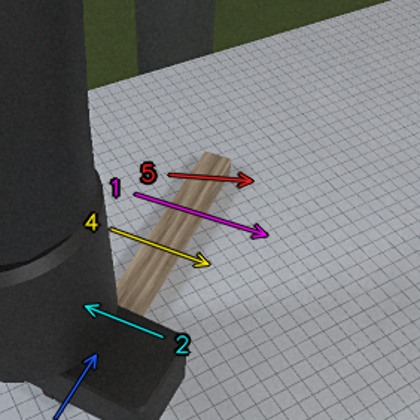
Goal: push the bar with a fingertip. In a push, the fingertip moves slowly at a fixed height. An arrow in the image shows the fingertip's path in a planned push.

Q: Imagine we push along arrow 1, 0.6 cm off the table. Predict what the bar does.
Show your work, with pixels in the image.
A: The push goes from [135, 194] to [265, 234].
In the image, it goes mostly right.
The center of mass is at [161, 251].
The push's line passes above the center of mass.
Pushing right, above the center of mass, turns it clockwise.
Answer: It slides, and turns clockwise by about 40° (seen from above).
